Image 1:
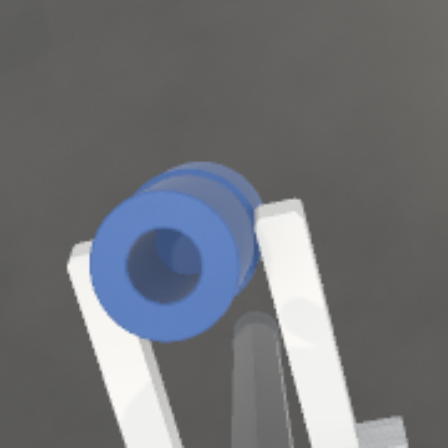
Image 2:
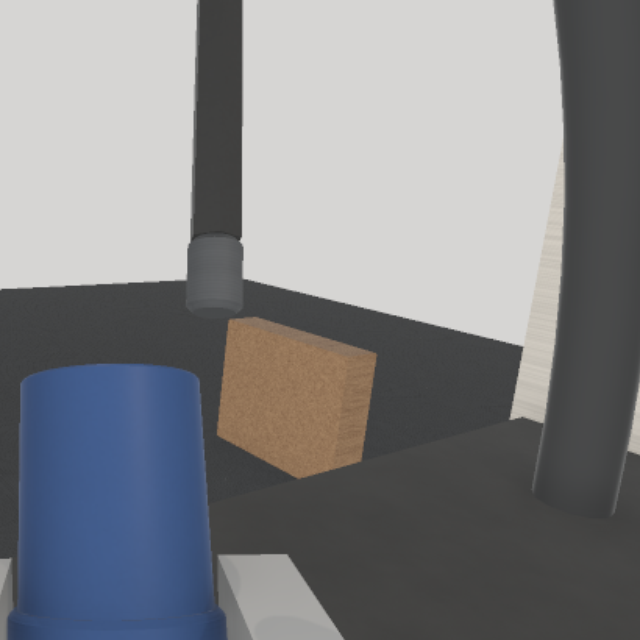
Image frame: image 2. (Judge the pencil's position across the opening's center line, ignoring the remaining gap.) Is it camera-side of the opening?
Yes.
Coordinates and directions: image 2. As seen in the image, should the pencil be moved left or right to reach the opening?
Left
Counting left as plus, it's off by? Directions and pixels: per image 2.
-17 mm
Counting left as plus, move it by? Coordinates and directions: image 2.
17 mm
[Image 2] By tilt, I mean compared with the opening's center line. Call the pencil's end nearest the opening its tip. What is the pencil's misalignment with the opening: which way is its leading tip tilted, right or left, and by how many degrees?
Left, 5 degrees
